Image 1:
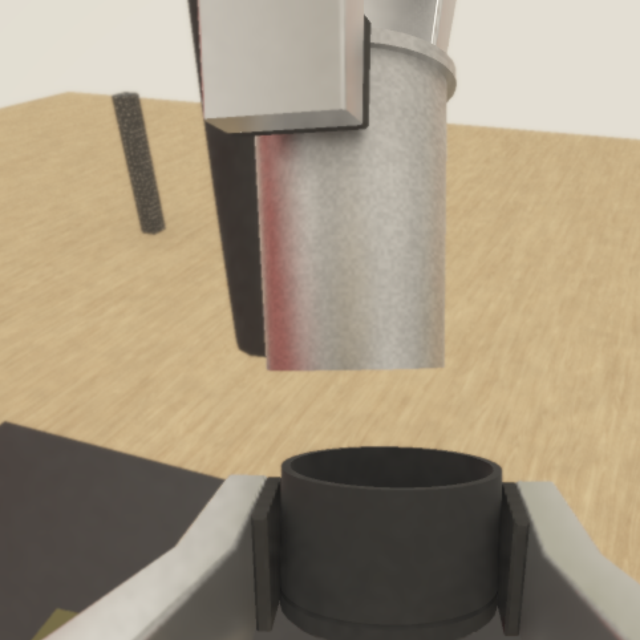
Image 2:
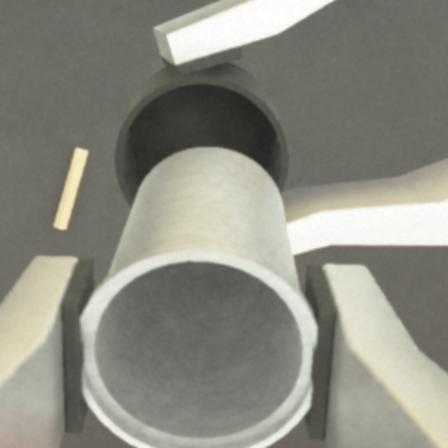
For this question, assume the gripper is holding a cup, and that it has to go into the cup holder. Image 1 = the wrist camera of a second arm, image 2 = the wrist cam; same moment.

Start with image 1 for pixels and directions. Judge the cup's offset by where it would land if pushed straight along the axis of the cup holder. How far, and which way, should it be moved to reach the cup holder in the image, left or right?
6.2 mm right

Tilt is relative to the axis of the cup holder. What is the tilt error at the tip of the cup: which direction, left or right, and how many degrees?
Right, 2.3°

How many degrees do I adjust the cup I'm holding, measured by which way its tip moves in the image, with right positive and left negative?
-2.3°

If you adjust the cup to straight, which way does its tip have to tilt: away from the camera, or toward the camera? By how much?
Away from the camera, 2.4 degrees

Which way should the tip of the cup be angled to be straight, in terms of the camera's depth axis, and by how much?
Away from the camera, 2.4°

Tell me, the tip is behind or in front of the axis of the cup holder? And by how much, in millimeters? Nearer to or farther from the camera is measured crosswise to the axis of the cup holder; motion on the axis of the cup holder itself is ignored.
0.3 mm behind
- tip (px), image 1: [356, 368]
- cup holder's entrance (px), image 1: [392, 464]
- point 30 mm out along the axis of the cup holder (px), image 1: [396, 283]
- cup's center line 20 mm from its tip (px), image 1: [354, 246]
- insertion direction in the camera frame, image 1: [-0.03, 0.99, 0.10]
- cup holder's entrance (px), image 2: [201, 162]
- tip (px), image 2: [208, 217]
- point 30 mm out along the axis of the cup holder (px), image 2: [199, 215]
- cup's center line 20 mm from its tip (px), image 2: [204, 267]
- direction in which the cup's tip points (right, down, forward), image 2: [0.03, -0.35, 0.94]
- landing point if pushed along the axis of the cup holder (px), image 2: [208, 189]
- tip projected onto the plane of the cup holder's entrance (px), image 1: [354, 463]
